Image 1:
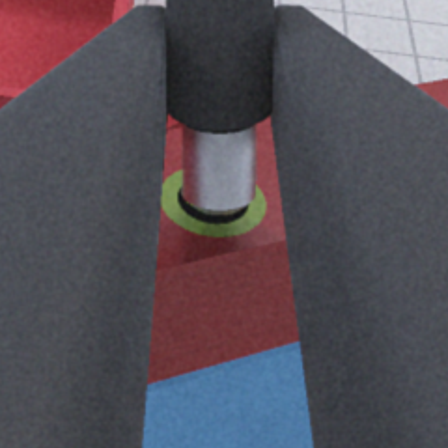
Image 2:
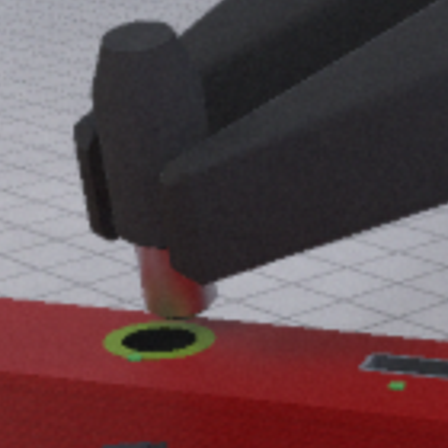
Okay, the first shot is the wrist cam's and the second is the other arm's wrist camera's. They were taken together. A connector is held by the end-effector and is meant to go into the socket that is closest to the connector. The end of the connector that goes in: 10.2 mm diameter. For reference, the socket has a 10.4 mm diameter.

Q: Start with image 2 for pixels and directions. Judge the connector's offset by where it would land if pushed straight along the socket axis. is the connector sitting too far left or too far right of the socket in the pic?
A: too far right
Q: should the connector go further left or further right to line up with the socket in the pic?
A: further left
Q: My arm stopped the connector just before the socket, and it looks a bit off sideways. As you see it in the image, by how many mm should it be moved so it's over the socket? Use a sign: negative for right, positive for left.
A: +3.3 mm
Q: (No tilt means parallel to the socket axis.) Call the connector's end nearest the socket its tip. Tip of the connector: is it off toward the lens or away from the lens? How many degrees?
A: Away from the lens, 13.9°
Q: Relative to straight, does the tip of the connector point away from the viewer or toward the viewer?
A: away
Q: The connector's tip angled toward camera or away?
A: away
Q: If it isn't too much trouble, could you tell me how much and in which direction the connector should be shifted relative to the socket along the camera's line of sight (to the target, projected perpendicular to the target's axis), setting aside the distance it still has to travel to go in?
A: 3.3 mm toward the camera
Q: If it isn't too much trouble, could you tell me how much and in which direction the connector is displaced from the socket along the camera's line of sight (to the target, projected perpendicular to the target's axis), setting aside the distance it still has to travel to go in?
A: 3.3 mm away from the camera
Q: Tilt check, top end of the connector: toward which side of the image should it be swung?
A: Right
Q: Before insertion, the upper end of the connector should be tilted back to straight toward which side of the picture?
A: Right
